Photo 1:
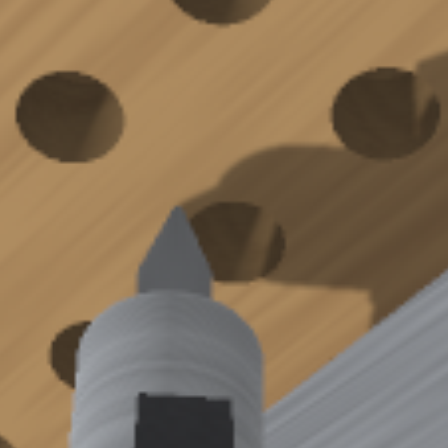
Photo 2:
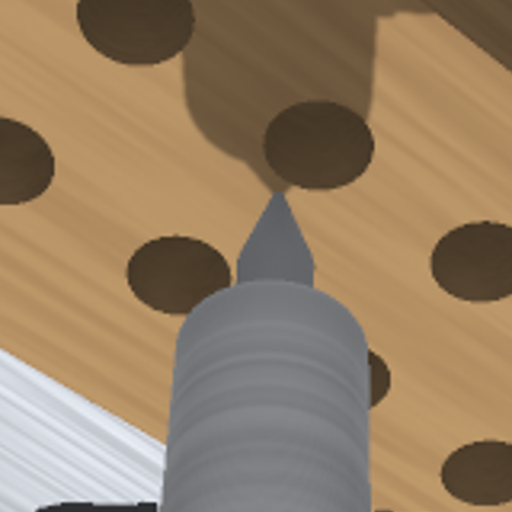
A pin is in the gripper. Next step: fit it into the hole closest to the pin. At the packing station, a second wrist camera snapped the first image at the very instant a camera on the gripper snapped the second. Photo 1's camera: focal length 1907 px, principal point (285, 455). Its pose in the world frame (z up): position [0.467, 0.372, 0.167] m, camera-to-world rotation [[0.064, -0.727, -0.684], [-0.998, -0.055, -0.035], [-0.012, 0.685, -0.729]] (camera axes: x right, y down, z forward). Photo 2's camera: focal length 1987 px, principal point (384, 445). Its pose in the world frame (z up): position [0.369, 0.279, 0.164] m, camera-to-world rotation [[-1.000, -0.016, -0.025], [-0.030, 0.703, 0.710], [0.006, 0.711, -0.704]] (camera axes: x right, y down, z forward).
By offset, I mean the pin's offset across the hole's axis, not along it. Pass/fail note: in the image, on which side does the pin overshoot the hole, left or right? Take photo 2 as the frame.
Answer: Left
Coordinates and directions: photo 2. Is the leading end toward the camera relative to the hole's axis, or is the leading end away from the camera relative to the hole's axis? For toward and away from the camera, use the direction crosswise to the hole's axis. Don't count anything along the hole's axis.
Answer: Away
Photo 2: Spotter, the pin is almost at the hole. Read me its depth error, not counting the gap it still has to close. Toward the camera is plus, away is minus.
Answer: -5 mm
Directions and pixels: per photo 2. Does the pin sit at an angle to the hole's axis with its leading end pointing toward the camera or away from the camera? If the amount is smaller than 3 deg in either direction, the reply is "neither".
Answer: neither
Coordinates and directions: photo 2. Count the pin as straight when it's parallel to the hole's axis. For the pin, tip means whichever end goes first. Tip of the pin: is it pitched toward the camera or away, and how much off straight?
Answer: Away, 2°
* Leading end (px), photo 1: (177, 210)
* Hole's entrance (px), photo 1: (233, 243)
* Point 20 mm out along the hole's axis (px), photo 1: (225, 403)
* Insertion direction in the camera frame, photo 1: [0.01, -0.68, 0.73]
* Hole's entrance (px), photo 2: (318, 146)
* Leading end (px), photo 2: (278, 195)
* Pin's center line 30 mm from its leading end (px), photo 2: (267, 461)
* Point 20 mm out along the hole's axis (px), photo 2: (313, 319)
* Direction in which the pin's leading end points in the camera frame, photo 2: [-0.01, -0.69, 0.72]
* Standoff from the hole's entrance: 0 mm
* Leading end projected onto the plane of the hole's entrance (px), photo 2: (278, 194)
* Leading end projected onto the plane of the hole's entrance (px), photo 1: (177, 209)
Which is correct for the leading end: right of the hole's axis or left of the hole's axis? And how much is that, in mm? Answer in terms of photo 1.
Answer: Left, 5 mm
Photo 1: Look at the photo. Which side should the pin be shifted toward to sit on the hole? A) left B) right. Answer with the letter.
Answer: B
